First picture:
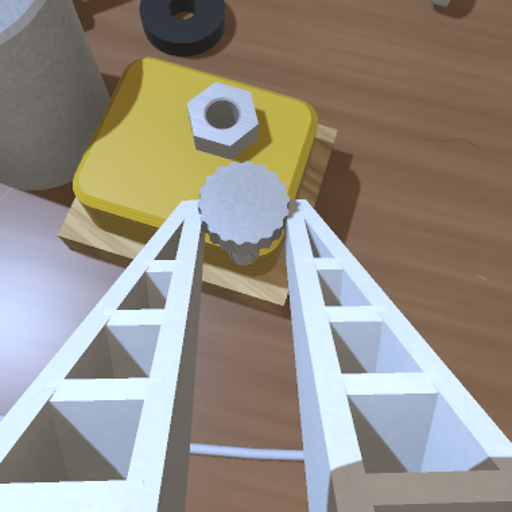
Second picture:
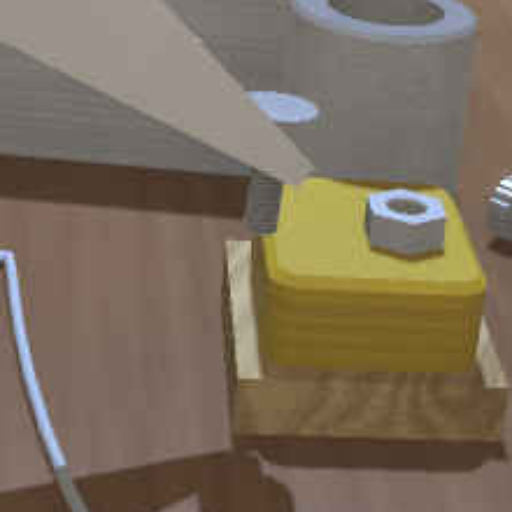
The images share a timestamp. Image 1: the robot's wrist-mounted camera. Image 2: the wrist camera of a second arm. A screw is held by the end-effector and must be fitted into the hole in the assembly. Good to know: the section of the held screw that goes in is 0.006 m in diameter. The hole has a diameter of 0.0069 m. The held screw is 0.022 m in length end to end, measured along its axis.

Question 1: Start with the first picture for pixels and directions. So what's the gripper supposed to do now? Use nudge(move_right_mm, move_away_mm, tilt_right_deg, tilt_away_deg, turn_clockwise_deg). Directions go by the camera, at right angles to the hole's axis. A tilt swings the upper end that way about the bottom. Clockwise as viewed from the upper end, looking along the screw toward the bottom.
nudge(-2.8, 30.6, 0, -2, 0)
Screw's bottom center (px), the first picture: [243, 251]
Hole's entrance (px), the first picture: [222, 113]
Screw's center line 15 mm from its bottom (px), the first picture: [243, 220]
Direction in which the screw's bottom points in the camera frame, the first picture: [-0.04, 0.38, 0.92]
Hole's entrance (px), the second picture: [406, 205]
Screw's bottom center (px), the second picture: [260, 228]
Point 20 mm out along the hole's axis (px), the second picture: [419, 102]
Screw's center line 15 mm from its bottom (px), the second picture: [271, 147]
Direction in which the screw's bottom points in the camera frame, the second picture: [-0.15, 0.93, 0.33]
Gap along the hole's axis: 0.3 mm
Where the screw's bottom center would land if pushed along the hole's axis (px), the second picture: [260, 230]
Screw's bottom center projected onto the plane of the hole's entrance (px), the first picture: [243, 251]
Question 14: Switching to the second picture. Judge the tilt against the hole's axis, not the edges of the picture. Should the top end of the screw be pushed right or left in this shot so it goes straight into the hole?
Left.
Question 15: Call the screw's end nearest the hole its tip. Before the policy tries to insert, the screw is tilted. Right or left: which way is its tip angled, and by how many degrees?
Left, 2 degrees
